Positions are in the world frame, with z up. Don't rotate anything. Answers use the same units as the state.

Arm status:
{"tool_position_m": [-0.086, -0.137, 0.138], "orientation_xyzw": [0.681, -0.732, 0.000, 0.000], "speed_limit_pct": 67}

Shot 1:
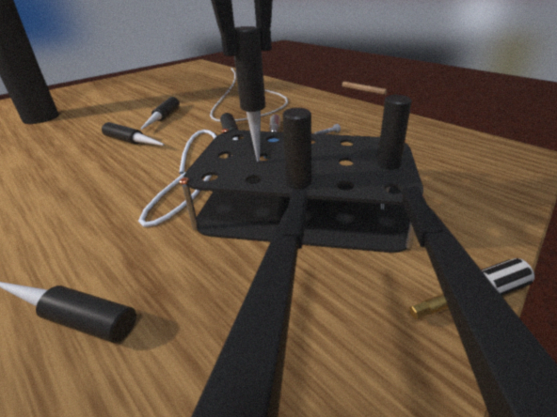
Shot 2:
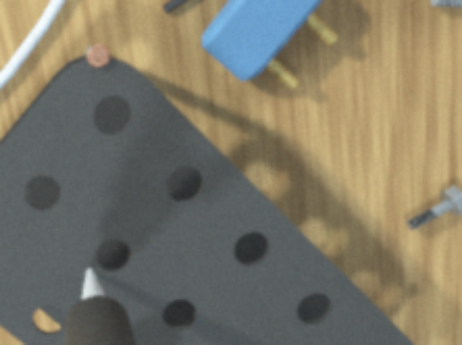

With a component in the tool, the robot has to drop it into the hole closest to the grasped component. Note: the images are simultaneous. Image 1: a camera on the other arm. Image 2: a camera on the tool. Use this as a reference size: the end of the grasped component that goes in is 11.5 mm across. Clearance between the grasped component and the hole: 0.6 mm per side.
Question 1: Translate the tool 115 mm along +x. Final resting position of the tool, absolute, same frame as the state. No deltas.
[0.029, -0.137, 0.138]
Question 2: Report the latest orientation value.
[0.681, -0.732, 0.000, 0.000]
